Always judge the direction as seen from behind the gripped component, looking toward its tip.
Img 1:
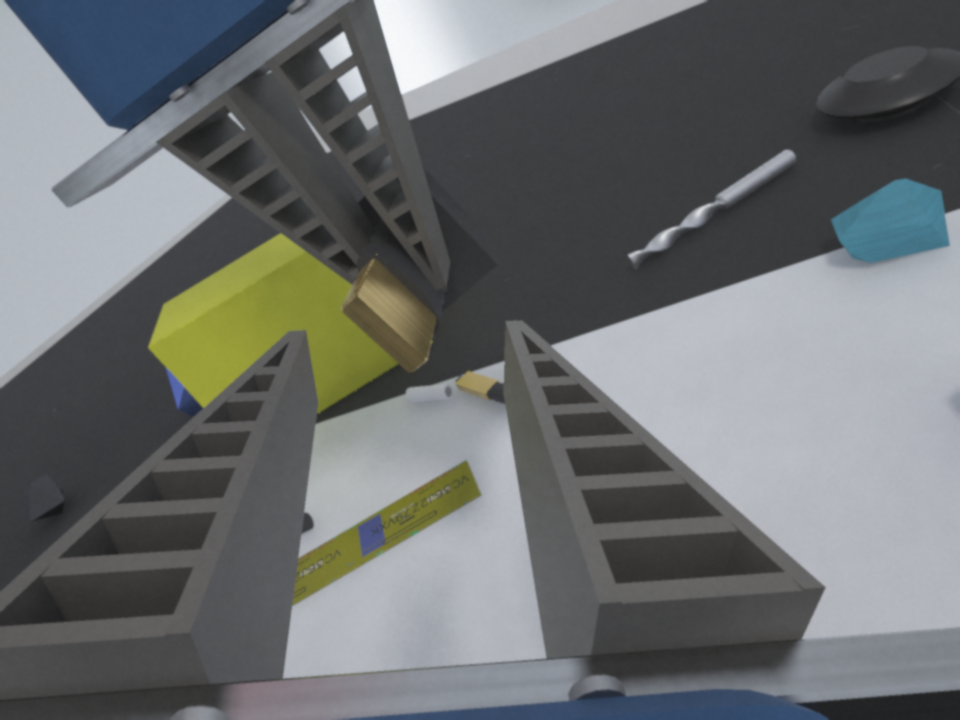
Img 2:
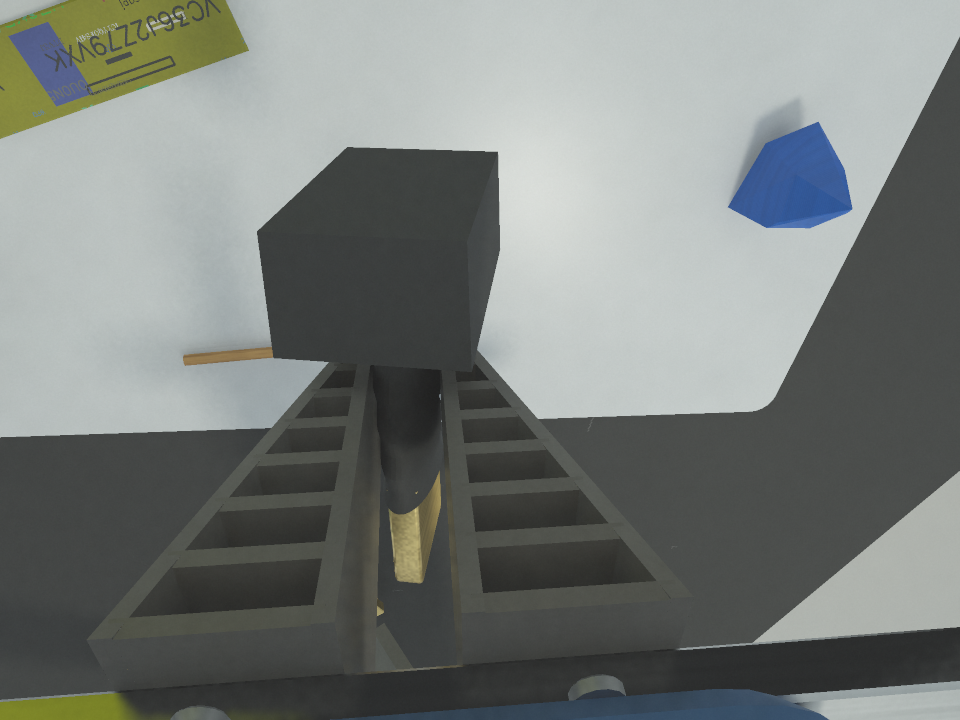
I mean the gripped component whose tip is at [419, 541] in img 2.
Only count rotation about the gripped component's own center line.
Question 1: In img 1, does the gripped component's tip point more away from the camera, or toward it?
toward

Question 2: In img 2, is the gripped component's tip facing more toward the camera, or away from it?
away

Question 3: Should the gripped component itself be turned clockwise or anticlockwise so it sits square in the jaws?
anticlockwise
